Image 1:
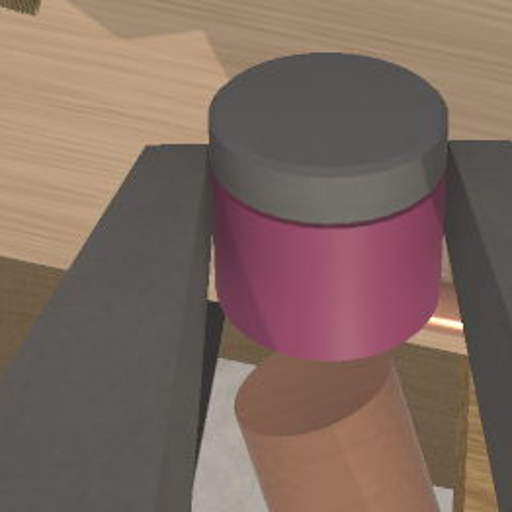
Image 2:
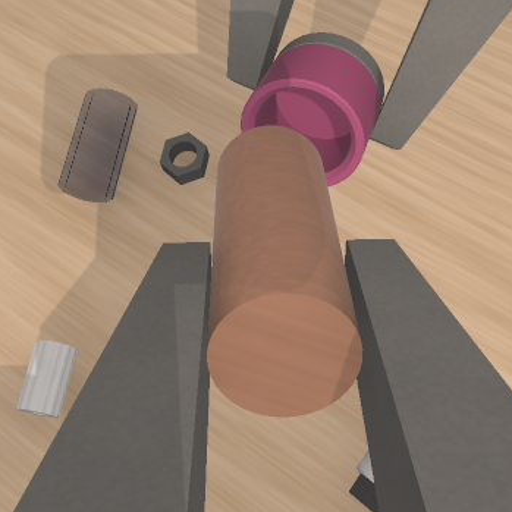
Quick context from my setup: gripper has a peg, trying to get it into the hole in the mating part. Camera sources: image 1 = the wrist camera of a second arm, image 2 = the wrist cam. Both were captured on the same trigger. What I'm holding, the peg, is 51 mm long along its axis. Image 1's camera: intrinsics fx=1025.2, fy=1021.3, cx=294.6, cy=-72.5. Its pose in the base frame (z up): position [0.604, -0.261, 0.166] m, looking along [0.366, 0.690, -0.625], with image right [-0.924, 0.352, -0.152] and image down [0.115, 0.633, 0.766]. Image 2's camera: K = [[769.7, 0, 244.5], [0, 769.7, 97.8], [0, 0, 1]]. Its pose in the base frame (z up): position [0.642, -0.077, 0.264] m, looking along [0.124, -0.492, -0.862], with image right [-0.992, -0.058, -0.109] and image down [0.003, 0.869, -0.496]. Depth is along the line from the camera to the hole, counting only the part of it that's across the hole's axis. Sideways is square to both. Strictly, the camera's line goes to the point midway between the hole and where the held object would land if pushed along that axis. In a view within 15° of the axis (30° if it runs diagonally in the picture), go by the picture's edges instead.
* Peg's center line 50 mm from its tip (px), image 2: [284, 354]
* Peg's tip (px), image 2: [270, 173]
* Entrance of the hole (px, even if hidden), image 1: [327, 281]
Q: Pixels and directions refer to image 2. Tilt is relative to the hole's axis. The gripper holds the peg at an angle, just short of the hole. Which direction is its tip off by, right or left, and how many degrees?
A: Left, 15 degrees
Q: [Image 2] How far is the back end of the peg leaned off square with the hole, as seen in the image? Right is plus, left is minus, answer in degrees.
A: 15°
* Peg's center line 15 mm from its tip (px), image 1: [347, 487]
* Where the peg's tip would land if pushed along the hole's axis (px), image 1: [312, 280]
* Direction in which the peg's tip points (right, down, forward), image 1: [-0.30, -0.95, -0.12]
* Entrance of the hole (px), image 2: [300, 136]
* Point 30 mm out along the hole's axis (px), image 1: [327, 471]
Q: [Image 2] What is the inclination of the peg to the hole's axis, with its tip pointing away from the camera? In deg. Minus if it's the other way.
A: 15
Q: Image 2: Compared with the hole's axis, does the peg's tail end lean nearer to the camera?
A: Yes
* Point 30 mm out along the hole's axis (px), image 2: [254, 224]
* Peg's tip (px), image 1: [312, 380]
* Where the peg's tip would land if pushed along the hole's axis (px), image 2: [292, 133]
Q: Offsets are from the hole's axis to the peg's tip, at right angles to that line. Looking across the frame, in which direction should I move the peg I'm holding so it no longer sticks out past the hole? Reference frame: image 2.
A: To the right.
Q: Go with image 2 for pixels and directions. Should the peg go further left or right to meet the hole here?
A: right
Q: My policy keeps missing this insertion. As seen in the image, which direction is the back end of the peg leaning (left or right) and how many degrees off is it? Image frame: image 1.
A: Right, 17 degrees
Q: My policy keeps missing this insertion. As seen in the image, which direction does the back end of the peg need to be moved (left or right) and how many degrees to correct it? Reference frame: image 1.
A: Left, 17 degrees
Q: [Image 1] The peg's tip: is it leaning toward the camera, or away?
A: away
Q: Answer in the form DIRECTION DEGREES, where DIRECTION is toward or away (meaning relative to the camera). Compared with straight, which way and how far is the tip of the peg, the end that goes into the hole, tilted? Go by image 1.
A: away 12
